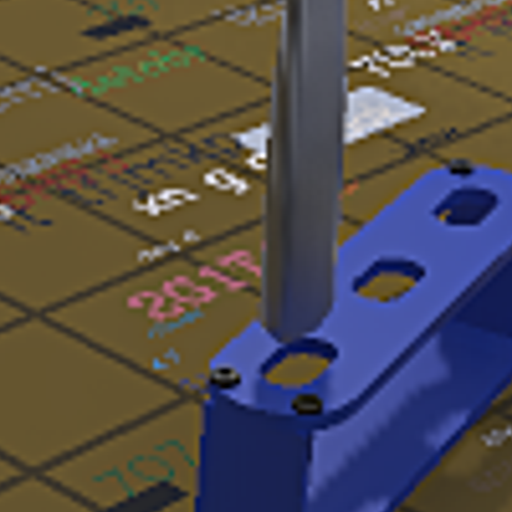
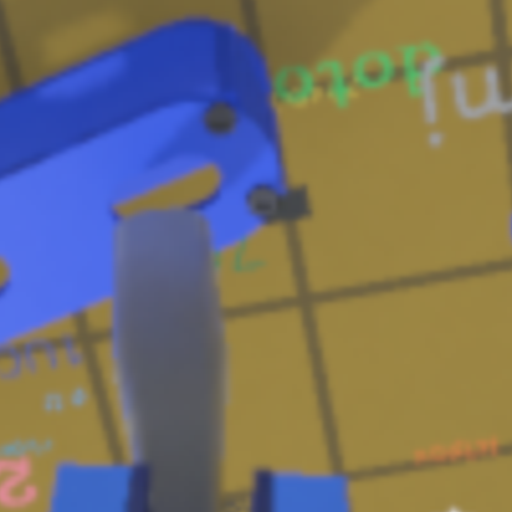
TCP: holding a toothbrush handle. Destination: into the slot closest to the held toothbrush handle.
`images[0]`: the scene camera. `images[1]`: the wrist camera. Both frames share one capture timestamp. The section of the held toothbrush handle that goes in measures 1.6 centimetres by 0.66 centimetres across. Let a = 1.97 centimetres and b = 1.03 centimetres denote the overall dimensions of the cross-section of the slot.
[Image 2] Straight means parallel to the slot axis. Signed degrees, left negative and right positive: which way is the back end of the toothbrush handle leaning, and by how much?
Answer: +3°

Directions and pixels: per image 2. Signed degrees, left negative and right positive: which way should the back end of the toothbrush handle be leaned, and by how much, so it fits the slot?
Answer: -3°

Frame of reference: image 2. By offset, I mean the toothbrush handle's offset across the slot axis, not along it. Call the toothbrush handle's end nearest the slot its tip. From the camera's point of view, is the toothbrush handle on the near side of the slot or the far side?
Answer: The far side.

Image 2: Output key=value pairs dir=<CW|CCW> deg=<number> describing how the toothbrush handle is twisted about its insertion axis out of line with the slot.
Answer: dir=CW deg=20

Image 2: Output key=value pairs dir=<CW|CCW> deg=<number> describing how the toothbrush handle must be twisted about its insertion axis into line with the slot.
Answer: dir=CCW deg=20
